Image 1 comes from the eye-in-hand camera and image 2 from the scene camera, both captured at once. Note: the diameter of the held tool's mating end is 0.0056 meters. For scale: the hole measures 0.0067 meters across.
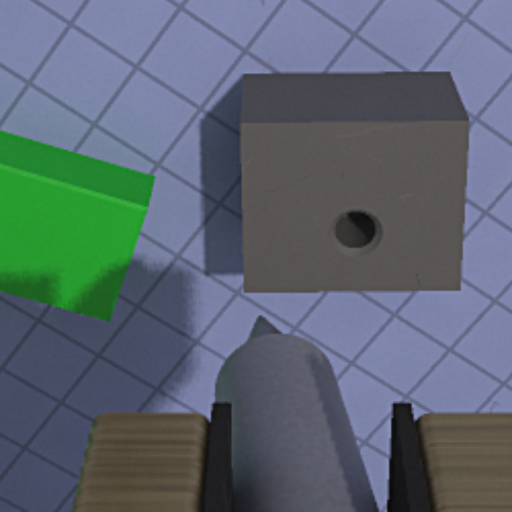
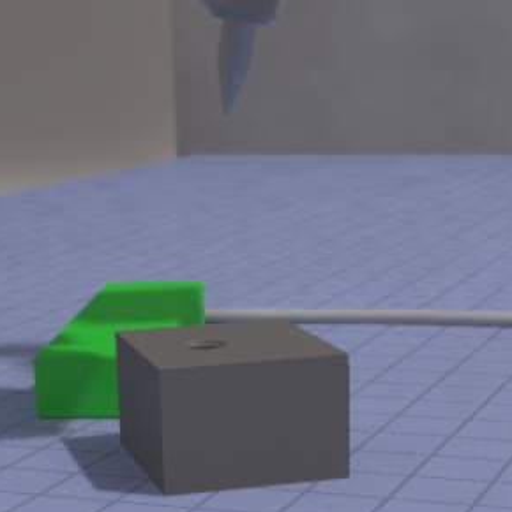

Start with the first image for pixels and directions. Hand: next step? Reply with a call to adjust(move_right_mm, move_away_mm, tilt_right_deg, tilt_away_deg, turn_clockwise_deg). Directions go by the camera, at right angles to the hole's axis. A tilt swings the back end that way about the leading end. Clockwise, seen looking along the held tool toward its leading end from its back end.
adjust(14.2, 10.0, -7, 8, 0)
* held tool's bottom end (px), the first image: (260, 318)
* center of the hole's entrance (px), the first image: (355, 233)
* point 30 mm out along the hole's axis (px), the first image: (371, 349)
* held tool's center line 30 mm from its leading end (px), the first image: (289, 457)
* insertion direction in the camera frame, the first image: [-0.01, -0.33, 0.94]
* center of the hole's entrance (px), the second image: (201, 344)
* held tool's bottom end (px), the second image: (226, 114)
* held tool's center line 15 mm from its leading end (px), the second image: (239, 21)
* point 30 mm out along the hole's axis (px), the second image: (195, 158)
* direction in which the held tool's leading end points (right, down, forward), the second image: [-0.14, 0.92, 0.36]
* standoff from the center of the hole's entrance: 36 mm
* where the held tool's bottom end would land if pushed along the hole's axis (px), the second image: (231, 325)
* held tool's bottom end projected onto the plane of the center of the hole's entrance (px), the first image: (263, 183)
